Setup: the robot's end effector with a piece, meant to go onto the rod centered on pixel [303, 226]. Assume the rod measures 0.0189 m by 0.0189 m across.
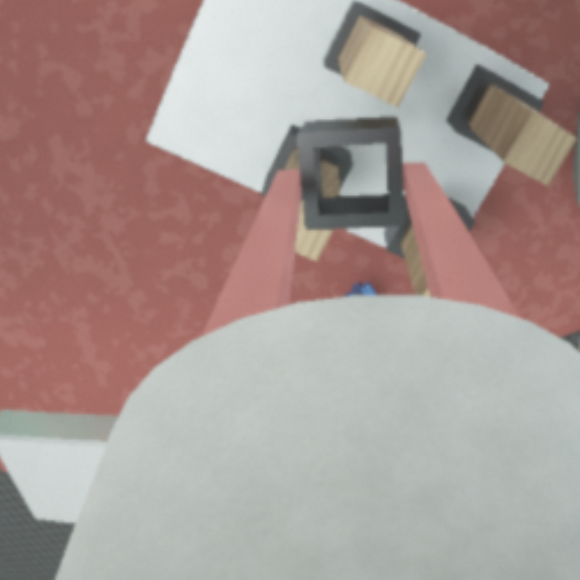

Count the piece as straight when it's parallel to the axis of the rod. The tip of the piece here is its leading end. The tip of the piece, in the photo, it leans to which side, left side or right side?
right
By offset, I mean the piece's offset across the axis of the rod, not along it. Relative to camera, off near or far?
Near
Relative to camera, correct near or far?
Far
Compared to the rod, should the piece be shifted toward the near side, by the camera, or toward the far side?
Toward the far side, 22.9 mm.
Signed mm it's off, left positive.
-16.4 mm
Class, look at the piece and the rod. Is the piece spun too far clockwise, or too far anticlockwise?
anticlockwise
